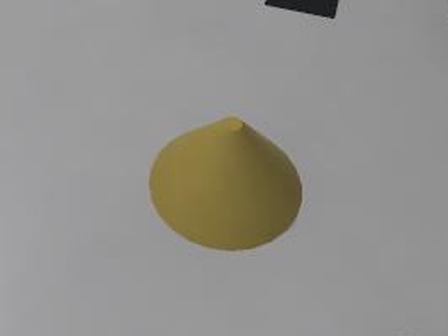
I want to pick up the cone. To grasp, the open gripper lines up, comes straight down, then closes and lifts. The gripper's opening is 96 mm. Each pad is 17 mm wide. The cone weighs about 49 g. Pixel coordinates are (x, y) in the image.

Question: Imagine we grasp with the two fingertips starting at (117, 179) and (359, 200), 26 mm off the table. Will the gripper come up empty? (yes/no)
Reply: yes
